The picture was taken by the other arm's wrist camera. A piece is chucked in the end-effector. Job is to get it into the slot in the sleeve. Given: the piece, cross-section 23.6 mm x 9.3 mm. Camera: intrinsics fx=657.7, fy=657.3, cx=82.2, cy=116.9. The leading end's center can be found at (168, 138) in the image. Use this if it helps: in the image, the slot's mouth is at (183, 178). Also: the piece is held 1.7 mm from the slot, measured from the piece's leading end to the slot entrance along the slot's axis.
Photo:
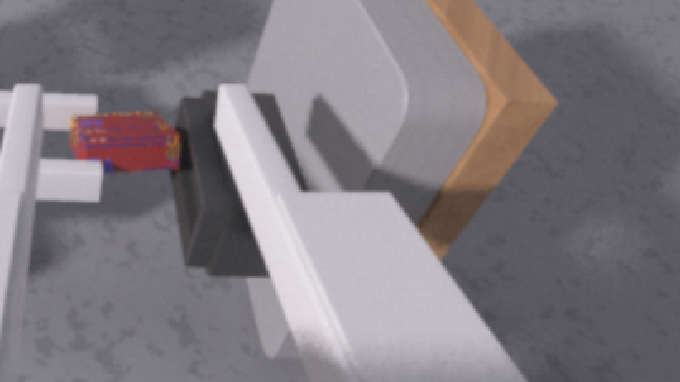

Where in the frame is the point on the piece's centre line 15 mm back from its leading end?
(114, 141)

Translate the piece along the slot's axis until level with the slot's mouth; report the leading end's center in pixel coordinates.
(174, 139)

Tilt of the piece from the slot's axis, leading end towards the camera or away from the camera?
Away

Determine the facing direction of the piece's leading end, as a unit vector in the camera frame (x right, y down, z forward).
[0.99, -0.04, 0.16]

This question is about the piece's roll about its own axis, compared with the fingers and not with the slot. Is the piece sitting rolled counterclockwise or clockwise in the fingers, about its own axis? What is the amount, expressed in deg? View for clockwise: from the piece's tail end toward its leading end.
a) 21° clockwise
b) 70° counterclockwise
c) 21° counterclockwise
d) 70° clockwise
c

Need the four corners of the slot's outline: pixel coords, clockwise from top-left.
(181, 113), (198, 204), (185, 248), (170, 157)

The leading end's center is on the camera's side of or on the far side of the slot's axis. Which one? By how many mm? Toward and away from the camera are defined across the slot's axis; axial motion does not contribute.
13.0 mm to the far side

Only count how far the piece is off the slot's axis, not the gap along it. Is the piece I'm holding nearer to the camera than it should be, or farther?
It's farther than it should be.

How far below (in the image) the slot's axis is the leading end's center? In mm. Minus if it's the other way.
-10.4

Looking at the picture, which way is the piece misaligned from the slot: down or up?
Up

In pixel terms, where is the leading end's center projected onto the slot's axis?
(176, 178)

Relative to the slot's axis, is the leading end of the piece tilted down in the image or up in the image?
Up

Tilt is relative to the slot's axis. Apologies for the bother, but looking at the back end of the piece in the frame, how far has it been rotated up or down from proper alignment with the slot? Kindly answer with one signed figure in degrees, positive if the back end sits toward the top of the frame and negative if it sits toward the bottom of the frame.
-5°

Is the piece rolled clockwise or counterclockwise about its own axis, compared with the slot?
Counterclockwise

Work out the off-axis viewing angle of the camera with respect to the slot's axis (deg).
78

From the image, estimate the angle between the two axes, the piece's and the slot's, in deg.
7
